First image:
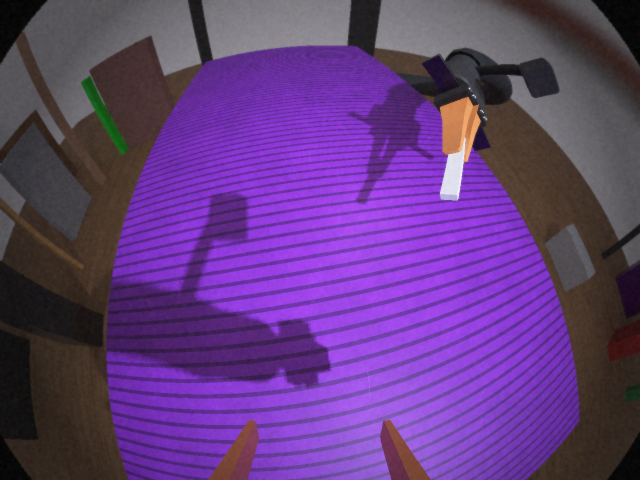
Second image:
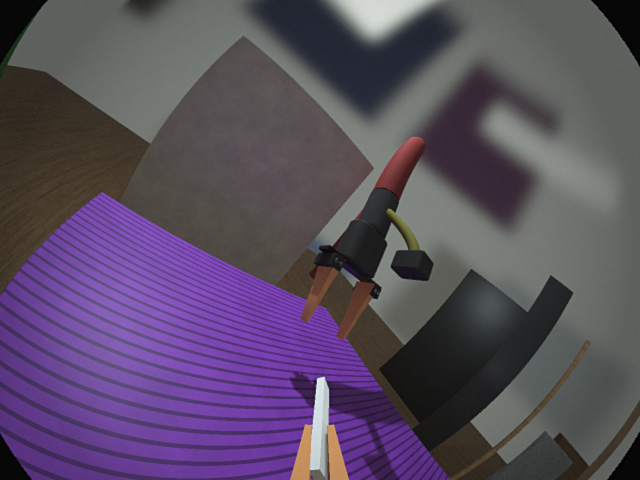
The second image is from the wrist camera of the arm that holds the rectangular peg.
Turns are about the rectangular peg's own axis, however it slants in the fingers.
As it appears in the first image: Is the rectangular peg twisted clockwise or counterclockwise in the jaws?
Clockwise
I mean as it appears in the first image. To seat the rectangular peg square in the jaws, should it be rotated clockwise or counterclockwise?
Counterclockwise
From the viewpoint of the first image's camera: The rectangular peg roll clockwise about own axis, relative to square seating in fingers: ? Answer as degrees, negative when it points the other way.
+17
